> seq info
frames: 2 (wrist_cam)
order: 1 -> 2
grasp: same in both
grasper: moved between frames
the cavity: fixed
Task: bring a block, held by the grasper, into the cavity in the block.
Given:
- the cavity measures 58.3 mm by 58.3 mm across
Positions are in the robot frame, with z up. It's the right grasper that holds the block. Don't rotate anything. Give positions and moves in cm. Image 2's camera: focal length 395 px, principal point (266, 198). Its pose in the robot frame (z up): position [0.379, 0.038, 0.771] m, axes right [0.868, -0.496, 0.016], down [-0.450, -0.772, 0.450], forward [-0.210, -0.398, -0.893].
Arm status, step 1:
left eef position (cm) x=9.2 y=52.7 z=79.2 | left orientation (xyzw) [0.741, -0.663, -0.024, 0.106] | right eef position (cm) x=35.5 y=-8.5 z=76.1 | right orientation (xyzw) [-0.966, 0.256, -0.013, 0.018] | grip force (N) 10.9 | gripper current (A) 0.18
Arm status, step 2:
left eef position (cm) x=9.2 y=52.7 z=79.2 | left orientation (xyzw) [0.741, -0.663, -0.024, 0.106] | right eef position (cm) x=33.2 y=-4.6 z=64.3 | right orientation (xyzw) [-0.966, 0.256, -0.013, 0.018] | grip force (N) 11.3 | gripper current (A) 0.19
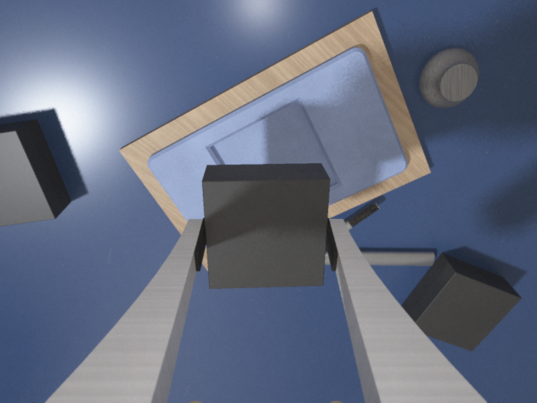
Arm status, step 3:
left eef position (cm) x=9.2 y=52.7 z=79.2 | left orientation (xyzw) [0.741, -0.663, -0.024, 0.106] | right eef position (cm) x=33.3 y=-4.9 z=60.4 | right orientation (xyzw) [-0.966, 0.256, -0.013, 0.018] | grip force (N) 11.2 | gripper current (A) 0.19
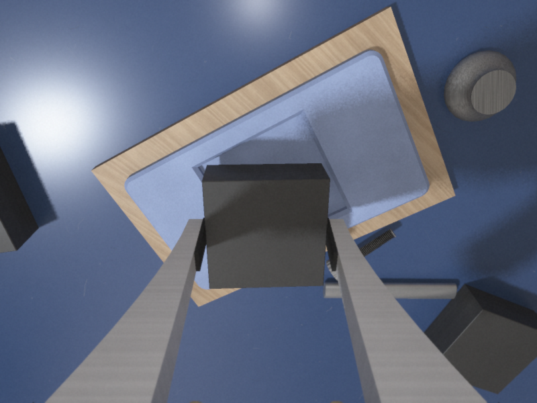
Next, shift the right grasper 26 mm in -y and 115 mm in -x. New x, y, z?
x=21.8 y=-7.5 z=60.4
